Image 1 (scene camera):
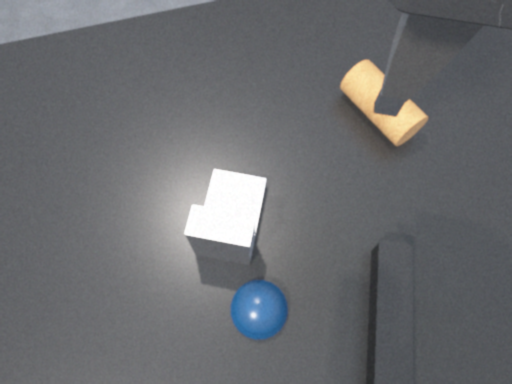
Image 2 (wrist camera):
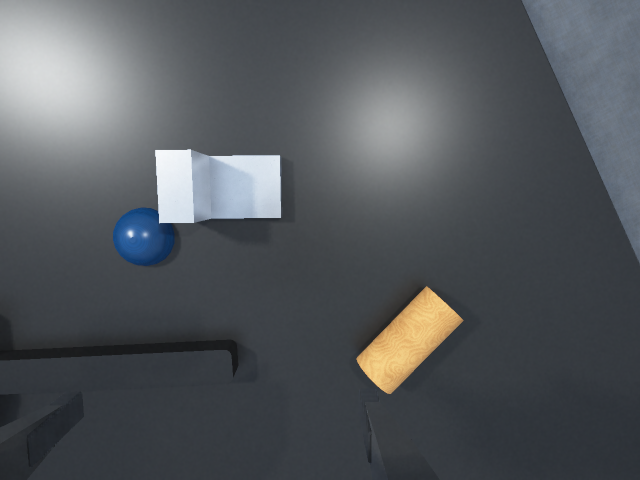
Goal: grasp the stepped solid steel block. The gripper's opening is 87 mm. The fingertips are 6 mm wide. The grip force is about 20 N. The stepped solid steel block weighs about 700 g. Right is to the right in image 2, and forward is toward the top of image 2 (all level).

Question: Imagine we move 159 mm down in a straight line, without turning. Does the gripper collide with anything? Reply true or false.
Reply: false
